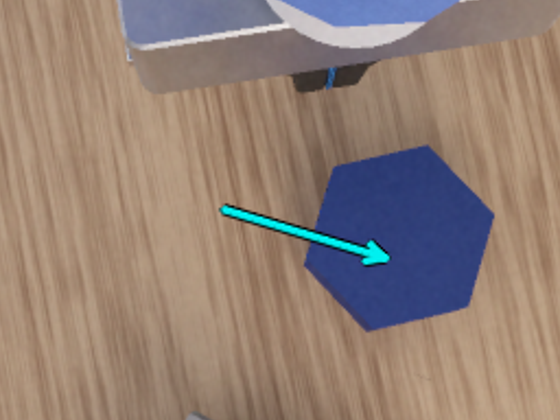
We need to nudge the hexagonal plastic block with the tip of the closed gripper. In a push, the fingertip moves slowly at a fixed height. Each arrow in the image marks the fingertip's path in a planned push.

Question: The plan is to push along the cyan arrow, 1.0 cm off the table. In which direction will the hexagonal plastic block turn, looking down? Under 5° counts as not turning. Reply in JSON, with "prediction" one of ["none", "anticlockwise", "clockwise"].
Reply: {"prediction": "anticlockwise"}
